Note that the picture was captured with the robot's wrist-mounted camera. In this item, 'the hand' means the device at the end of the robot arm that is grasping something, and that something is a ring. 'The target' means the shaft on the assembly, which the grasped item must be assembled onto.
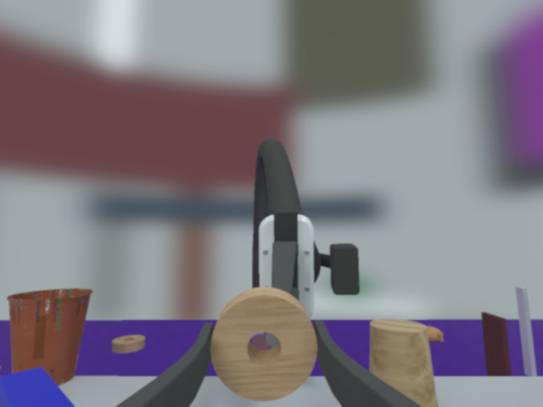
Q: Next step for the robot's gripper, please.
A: Swing the ring's back end 5.9° to the left, pivoting on its leading end. Move the ring 5 mm to the right and 12 mm away from the viewer. Then slide it straight on.
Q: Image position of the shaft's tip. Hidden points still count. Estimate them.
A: (275,338)
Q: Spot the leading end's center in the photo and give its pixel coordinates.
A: (264,335)
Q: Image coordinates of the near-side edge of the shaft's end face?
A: (277,329)
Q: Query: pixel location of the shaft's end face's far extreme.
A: (274,347)
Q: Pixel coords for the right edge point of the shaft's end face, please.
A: (285,340)
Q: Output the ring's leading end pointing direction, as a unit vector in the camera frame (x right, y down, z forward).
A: [-0.03, -0.02, 1.00]
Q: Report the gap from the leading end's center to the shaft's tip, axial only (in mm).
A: 25
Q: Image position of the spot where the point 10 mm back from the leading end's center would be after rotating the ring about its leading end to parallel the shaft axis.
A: (261,347)
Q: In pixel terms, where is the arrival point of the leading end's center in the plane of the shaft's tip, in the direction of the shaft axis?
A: (269,312)
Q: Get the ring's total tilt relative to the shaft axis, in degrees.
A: 6.1
